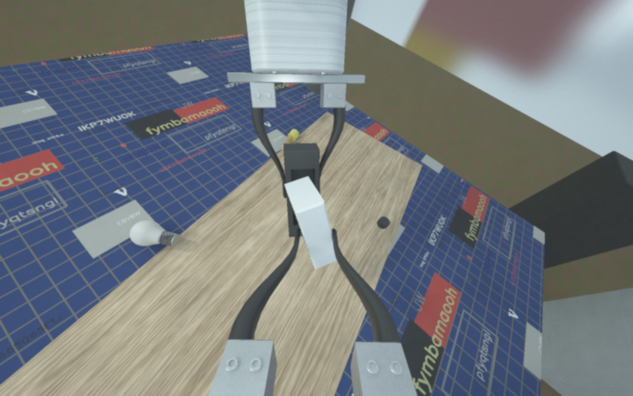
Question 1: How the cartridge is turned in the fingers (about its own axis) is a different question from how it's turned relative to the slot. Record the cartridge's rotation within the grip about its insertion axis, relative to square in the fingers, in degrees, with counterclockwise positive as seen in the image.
+14°
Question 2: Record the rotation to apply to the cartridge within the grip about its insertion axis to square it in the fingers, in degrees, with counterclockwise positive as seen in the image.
-14°
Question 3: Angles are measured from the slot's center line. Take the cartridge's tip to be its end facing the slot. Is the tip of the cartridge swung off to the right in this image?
No.
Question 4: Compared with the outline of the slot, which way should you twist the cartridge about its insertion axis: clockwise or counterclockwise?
Twist it clockwise.
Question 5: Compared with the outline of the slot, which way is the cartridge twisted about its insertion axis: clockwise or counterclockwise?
It's twisted counterclockwise.
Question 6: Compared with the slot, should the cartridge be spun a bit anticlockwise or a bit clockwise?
clockwise
